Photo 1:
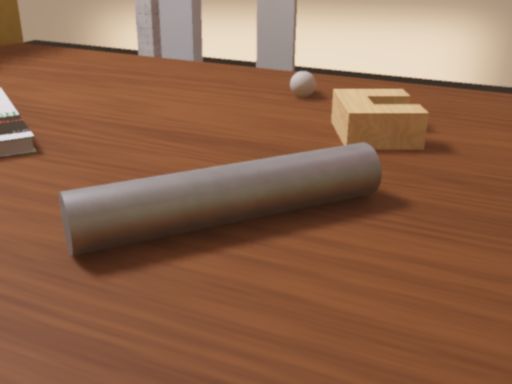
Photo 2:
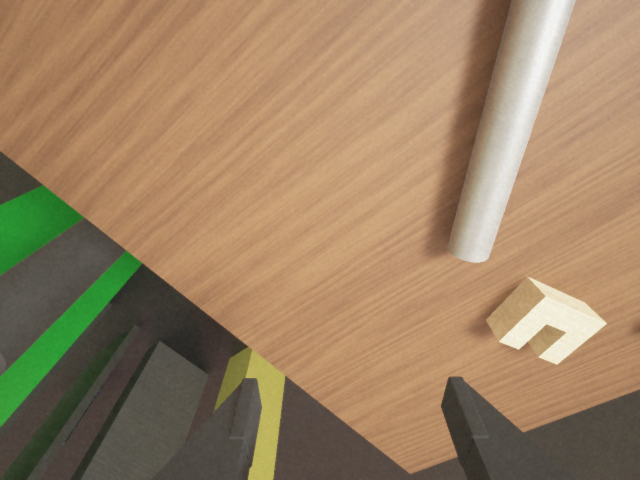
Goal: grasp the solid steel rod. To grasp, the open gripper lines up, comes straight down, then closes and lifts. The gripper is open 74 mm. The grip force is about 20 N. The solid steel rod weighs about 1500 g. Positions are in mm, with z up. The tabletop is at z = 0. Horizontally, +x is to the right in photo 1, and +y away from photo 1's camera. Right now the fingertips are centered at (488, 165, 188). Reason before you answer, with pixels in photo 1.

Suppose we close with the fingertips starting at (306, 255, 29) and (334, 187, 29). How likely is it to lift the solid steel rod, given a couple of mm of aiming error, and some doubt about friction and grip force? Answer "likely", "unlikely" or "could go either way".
Open fingertips: (118, 170) and (145, 220)
Their height above the table: 29 mm
Way in: clear.
The fingers overlap it by 7 mm from their tips.
They meet a corner or a slope.
That's too steep for friction to hold.
Answer: unlikely
